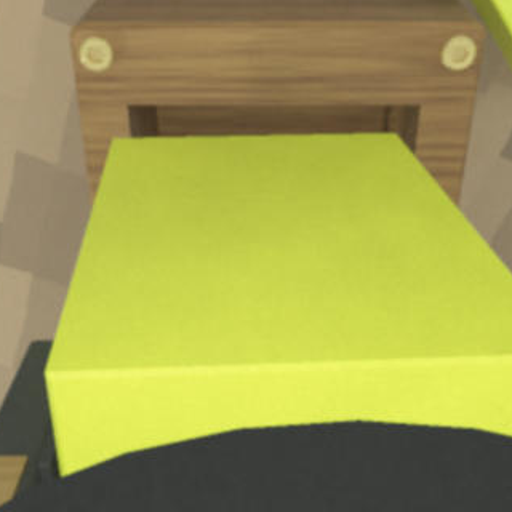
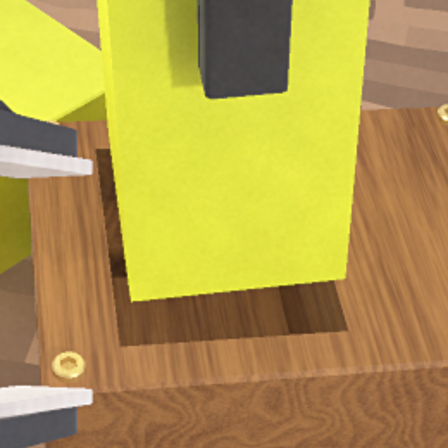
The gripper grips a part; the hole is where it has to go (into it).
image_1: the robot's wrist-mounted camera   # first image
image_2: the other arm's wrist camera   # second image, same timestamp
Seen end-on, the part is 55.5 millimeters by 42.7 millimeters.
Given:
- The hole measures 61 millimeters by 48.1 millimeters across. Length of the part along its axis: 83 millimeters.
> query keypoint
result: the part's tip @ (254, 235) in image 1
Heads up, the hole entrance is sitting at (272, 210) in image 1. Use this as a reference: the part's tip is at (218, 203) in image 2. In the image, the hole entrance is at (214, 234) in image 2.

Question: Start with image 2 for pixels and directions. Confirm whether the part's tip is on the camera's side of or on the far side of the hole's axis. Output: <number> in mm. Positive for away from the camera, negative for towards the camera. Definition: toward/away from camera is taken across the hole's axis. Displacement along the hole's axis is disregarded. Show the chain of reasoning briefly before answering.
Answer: Image 2: tip at (218, 203), hole at (214, 234)
Image 1: tip at (254, 235), hole at (272, 210)
Let g be the gap along the axis, d the offset away from image 2's camera, and s the offset to the right in image 2
s ≈ 0.3 mm
In image 2 it looks 6.7 mm out along the axis: 0.71 g + 0.7 d = 6.7
In image 1 it looks -3.8 mm across the axis (right is positive): 0.97 d - 0.26 s = -3.8
Solving: g = 13.2 mm, d = -3.8 mm
=> -3.8
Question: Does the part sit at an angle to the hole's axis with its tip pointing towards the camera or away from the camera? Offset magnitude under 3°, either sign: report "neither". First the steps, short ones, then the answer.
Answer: Tip at (218, 203)
20 mm back along its center line: (217, 126)
If it were straight, that would be at (226, 130)
The difference has a component of 4.1 px away from the camera
At about 3.21 px/mm, that's 4.1 / 3.21 = 1.3 mm
Its rear end leans asin(1.3 / 20) = 4° that way, so its tip points towards the camera
=> Towards
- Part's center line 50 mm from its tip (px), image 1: (279, 364)
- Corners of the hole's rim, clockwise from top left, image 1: (127, 105), (420, 104), (397, 301), (145, 300)
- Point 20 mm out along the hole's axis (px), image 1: (273, 253)
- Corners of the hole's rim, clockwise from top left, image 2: (95, 149), (293, 140), (348, 331), (120, 346)
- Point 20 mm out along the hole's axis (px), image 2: (221, 167)
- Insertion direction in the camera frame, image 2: [-0.07, 0.68, 0.73]
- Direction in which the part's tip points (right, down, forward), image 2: [0.01, 0.73, 0.68]
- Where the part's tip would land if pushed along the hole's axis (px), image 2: (214, 246)
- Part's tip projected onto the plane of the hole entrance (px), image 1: (255, 207)
